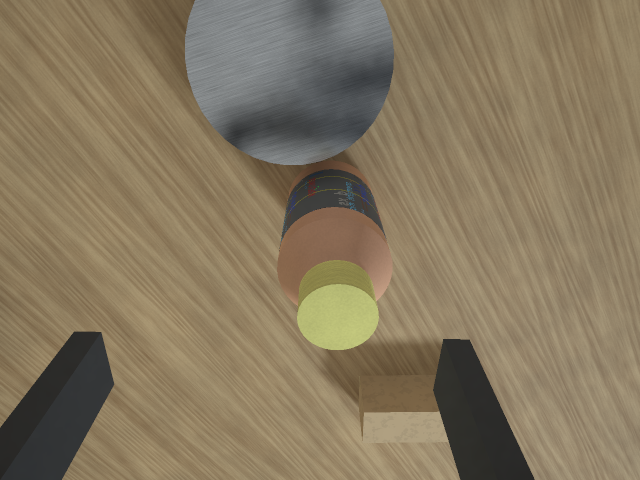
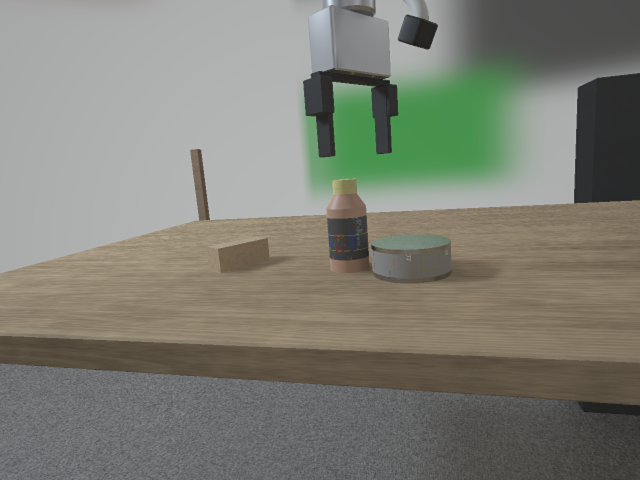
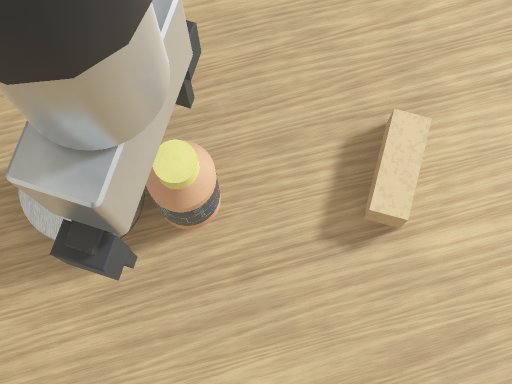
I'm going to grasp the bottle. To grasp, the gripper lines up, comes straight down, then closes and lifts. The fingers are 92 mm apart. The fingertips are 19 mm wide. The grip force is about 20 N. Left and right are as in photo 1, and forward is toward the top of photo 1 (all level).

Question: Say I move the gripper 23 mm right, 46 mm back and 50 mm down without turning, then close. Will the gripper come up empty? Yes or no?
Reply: Yes

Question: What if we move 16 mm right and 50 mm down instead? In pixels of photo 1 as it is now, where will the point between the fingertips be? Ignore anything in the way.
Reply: (328, 268)

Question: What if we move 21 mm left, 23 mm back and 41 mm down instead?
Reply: (231, 331)

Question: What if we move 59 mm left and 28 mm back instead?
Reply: (88, 429)

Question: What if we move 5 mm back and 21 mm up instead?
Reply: (267, 433)

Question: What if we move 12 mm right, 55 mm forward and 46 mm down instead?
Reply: (315, 127)

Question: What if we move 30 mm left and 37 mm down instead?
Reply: (200, 286)

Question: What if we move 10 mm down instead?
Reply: (277, 336)
